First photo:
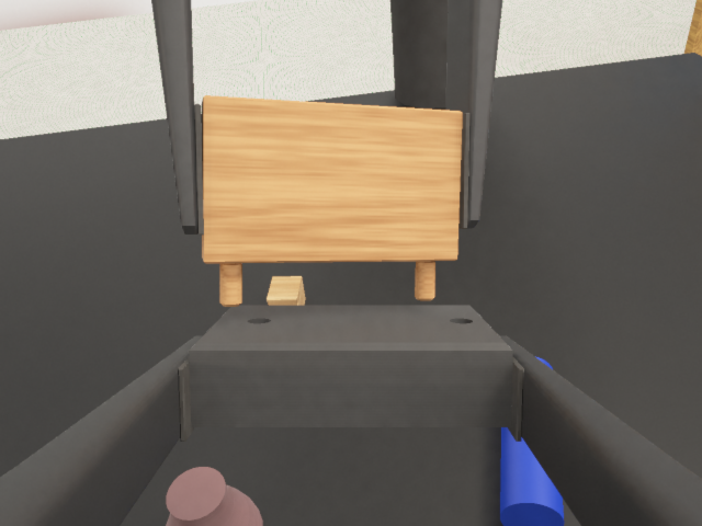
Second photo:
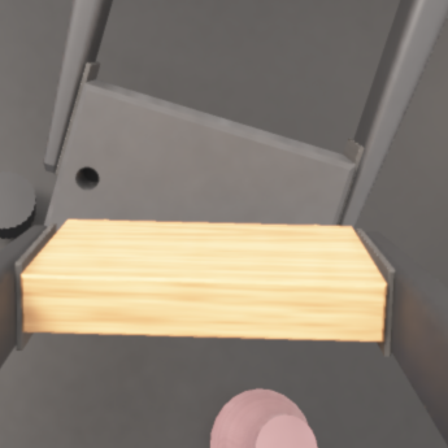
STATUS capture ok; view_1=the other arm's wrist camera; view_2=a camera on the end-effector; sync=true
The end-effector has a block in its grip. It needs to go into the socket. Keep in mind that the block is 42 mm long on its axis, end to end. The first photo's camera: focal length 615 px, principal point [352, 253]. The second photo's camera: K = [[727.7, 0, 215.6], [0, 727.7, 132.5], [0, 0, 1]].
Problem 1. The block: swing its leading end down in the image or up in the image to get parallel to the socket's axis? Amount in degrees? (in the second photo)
down, 1 degree
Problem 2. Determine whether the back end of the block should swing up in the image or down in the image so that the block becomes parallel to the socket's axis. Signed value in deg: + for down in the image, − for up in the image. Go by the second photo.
-1
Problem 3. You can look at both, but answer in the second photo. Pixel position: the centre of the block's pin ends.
[210, 232]
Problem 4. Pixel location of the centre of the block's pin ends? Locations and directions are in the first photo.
[332, 302]
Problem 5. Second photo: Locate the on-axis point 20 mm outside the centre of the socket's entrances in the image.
[182, 232]
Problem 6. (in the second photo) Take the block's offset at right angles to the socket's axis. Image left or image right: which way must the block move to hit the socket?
Image left
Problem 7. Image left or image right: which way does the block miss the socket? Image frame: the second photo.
Image right
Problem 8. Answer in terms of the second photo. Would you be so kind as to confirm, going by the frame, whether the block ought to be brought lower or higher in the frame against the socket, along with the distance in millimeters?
Higher, 4.3 mm
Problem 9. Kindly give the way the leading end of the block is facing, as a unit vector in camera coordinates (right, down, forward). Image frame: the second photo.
[0.02, -0.14, 0.99]
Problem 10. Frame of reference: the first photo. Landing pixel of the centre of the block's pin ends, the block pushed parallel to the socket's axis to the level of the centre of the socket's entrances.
[332, 318]
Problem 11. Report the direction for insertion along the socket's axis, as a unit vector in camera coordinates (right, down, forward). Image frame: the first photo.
[0.00, 0.99, 0.12]
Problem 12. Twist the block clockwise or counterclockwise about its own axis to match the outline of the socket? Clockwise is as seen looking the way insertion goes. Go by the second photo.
clockwise
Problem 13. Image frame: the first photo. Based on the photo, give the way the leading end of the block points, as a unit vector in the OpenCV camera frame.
[-0.02, 1.00, 0.09]
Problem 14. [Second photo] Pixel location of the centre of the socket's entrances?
[186, 208]
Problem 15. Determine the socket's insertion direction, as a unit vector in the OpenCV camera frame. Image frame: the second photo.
[-0.01, -0.12, 0.99]
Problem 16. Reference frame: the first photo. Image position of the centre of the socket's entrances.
[360, 320]
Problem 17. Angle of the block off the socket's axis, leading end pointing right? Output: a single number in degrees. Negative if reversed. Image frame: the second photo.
+1
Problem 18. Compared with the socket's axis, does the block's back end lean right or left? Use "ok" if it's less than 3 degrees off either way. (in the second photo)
ok
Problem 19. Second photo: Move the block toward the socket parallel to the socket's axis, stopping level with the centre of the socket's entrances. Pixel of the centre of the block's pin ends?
[210, 227]
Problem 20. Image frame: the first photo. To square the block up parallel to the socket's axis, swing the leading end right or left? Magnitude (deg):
right, 1 degree
